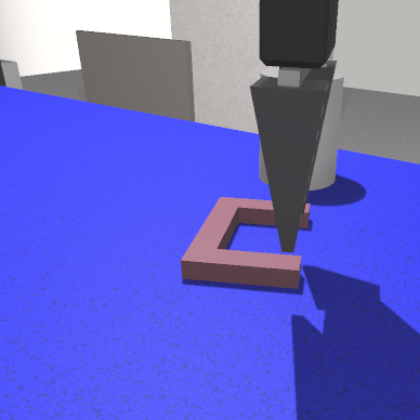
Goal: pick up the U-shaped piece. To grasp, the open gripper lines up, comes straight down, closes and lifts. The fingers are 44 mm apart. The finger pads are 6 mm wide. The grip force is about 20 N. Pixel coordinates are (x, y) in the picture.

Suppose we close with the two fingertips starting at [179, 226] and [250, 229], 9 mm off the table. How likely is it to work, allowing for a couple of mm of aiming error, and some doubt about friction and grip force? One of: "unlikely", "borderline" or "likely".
borderline
